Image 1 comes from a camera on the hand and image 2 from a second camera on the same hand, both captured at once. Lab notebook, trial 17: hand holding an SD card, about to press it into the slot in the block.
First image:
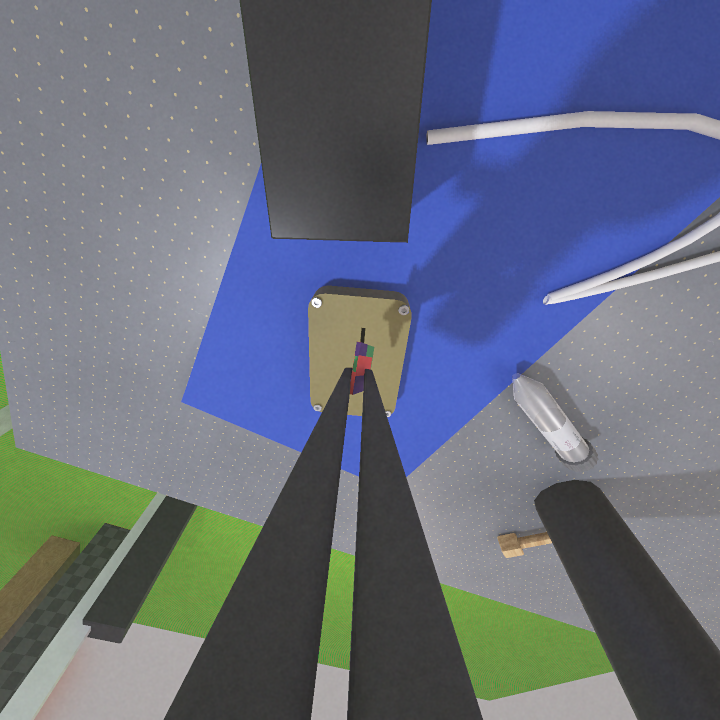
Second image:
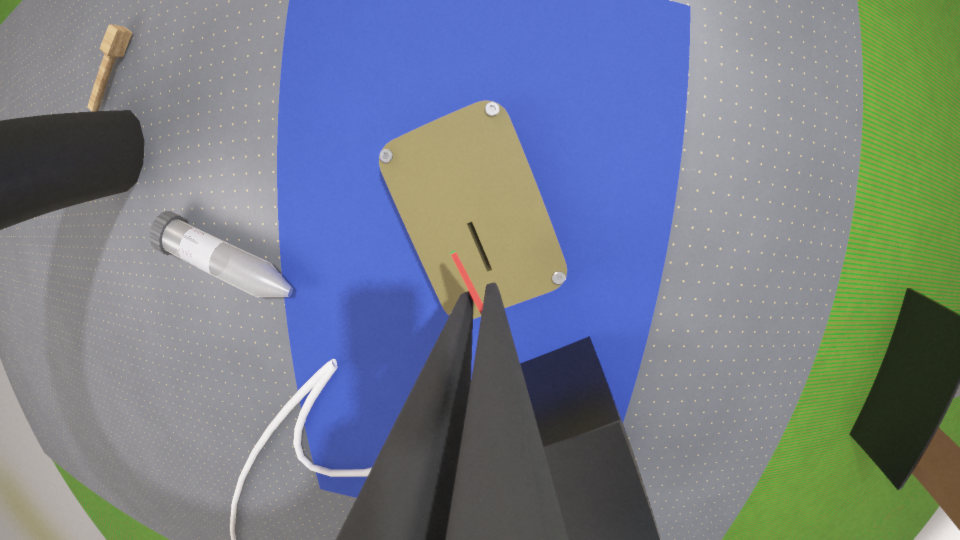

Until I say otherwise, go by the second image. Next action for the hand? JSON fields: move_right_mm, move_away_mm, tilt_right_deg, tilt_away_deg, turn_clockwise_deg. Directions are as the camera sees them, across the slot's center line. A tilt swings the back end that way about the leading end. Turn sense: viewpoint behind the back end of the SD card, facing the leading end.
{"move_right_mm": 3.2, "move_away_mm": -4.3, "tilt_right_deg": -31, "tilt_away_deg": -15, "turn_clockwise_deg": 0}
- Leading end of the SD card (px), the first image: (369, 367)
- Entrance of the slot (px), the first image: (362, 345)
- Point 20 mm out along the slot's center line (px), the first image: (360, 361)
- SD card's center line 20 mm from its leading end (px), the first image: (360, 368)
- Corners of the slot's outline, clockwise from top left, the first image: (361, 327), (365, 328), (362, 361), (358, 361)
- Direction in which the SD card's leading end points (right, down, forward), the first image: [0.23, 0.03, 0.97]
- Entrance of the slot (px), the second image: (479, 247)
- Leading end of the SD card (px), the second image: (462, 271)
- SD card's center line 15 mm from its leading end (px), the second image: (475, 296)
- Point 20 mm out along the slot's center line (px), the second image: (475, 259)
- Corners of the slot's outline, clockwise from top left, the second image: (466, 223), (471, 221), (492, 270), (487, 271)
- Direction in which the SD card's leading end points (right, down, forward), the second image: [-0.36, -0.63, 0.69]
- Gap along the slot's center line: 27.4 mm
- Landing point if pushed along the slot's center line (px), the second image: (470, 253)
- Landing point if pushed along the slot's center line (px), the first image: (370, 344)
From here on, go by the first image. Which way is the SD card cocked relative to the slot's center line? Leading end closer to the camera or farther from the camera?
Farther
